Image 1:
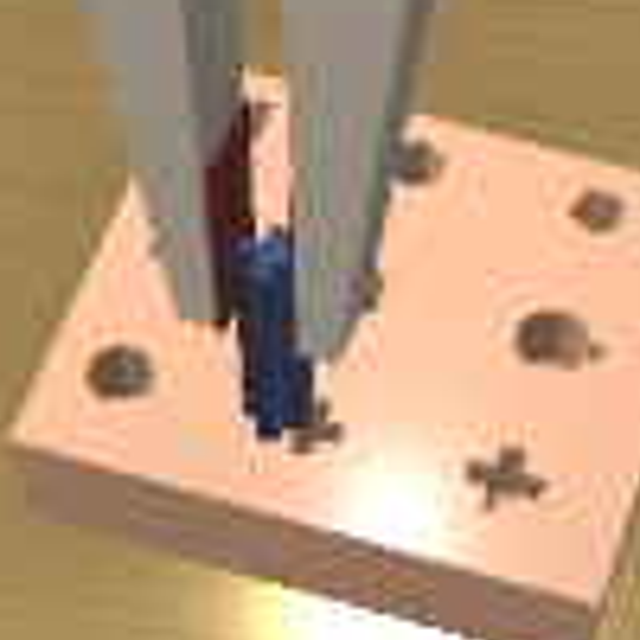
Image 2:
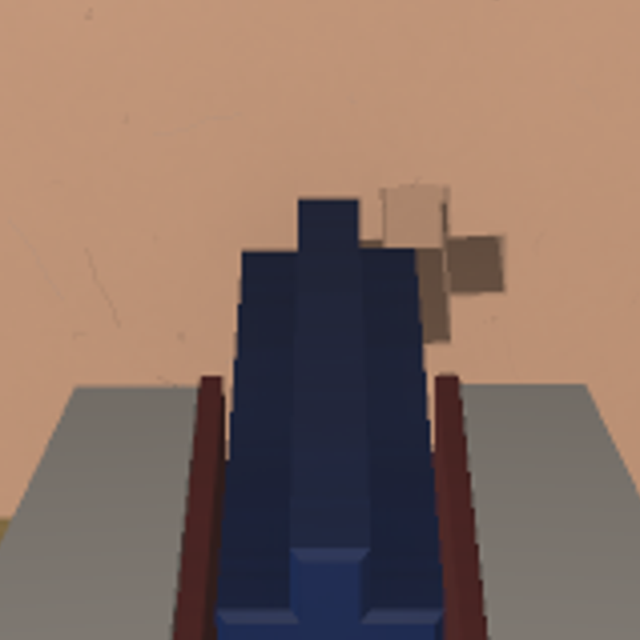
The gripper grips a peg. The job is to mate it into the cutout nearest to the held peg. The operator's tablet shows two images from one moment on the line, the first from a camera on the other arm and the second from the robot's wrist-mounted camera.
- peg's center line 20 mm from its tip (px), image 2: (329, 428)
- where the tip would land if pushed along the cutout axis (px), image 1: (278, 417)
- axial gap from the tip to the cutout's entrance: 0 mm
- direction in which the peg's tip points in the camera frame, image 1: [-0.02, 0.41, 0.91]
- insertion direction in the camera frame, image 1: [-0.02, 0.40, 0.91]
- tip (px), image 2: (329, 272)
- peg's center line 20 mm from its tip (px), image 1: (274, 341)
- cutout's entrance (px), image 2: (417, 268)
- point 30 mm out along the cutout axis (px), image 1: (307, 311)
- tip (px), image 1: (278, 416)
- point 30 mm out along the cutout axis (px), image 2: (436, 522)

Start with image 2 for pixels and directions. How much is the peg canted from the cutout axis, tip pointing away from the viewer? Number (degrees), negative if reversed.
0

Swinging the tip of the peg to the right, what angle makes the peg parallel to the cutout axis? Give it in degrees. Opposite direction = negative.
0
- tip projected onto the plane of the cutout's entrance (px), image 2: (329, 271)
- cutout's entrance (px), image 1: (310, 426)

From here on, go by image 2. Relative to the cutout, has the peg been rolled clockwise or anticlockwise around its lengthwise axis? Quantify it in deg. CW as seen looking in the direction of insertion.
2 degrees clockwise
